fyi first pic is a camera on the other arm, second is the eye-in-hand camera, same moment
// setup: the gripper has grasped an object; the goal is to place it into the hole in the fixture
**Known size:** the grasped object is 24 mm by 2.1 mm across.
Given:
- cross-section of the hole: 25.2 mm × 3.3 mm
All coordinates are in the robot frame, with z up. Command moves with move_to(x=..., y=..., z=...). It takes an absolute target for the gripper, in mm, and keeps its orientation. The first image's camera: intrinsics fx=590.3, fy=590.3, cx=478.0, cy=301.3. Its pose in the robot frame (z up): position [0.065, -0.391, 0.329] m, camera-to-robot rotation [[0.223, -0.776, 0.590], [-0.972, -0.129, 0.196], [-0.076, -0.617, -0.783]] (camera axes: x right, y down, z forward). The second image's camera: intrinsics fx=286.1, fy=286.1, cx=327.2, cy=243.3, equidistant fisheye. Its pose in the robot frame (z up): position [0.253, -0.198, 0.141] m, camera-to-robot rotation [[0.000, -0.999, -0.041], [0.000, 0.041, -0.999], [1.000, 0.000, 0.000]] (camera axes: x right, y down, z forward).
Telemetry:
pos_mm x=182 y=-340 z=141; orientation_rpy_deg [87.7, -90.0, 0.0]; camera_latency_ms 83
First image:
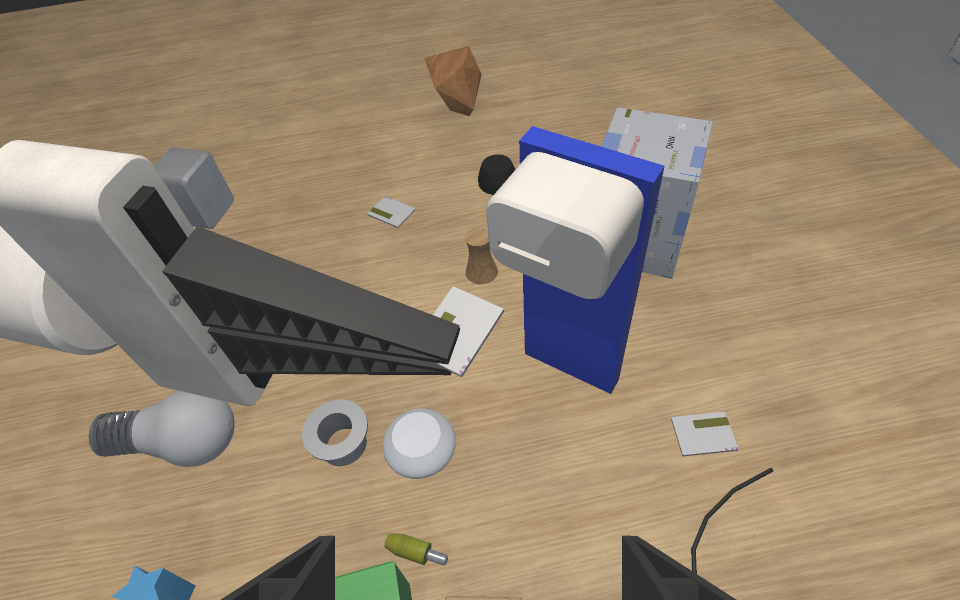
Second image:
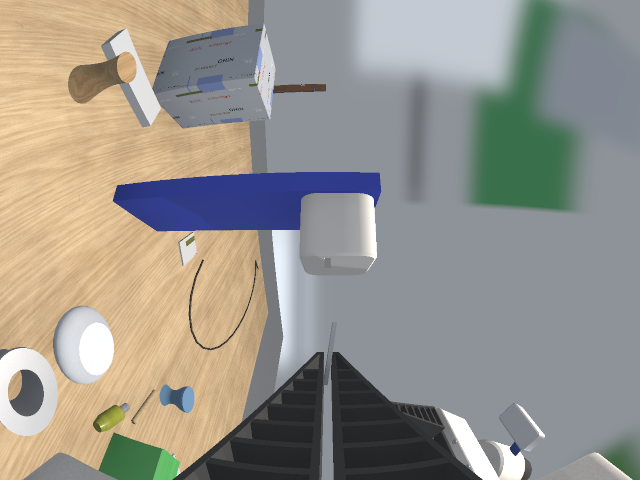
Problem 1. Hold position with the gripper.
move_to(x=182, y=-340, z=141)
